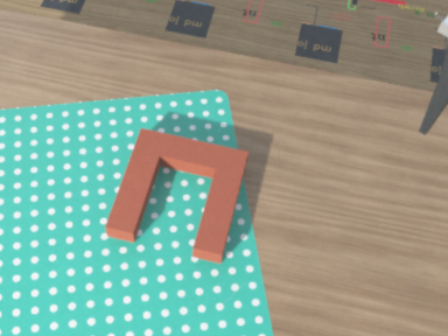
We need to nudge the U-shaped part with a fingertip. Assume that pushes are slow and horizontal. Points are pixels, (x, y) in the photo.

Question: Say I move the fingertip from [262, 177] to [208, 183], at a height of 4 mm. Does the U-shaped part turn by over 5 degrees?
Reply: No.
